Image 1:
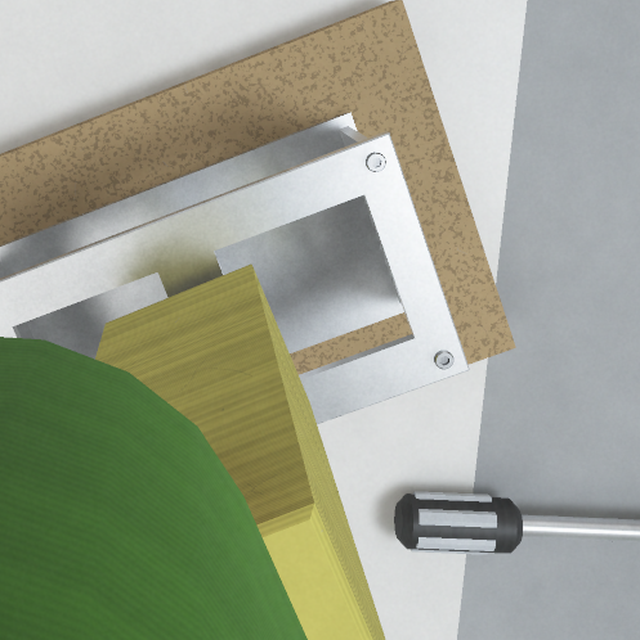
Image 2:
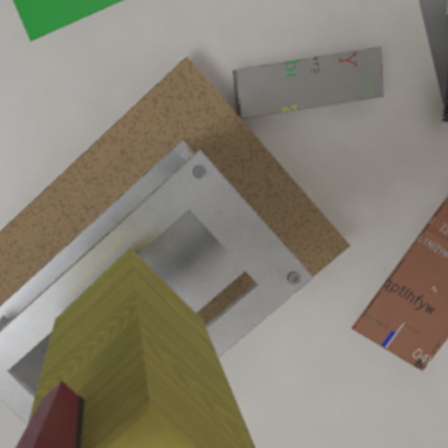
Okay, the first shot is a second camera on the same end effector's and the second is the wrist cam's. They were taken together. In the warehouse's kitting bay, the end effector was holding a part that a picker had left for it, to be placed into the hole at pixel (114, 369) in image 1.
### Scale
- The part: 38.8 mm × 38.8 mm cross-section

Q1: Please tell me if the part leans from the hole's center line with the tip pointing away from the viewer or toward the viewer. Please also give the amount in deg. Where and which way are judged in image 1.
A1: 0°
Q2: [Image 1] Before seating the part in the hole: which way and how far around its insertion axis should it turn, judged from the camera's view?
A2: clockwise 2°
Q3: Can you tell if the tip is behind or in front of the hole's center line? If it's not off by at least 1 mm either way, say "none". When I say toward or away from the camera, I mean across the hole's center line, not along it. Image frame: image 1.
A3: In front
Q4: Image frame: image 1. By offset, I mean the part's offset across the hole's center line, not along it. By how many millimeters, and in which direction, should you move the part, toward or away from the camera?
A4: 6.1 mm away from the camera
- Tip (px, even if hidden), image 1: [208, 361]
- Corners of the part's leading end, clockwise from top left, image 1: [112, 324], [248, 268], [303, 398], [170, 450]
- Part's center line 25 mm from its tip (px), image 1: [210, 397]
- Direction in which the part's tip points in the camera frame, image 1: [0.00, -0.23, 0.97]
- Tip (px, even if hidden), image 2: [128, 318]
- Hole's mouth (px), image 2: [184, 282]
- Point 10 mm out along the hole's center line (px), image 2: [187, 289]
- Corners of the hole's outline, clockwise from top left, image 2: [109, 279], [189, 208], [258, 285], [179, 352]
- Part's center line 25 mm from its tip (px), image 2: [130, 341]
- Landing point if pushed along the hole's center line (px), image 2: [128, 313]
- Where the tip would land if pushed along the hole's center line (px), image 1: [208, 354]
